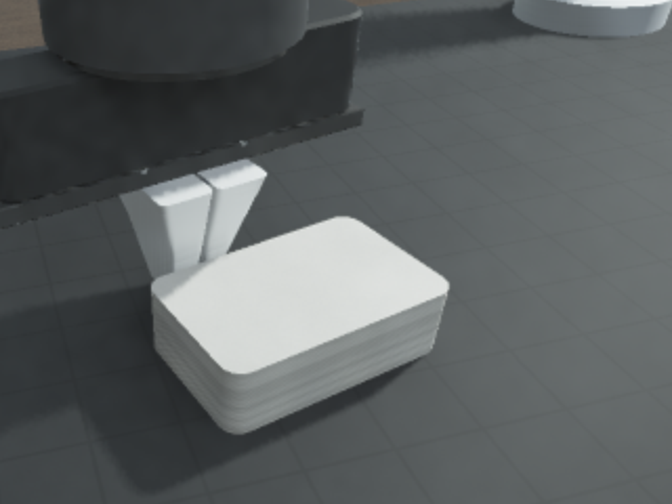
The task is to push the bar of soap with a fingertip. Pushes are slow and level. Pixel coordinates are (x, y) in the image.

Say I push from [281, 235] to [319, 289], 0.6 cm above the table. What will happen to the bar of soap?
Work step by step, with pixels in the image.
In the image, it goes mostly down.
The center of mass is at [294, 315]. Projected to the push's height, it's at [293, 329].
The push's line passes right of the center of mass.
Pushing down, right of the center of mass, turns it clockwise.
Answer: It slides, and turns clockwise by about 20° (seen from above).
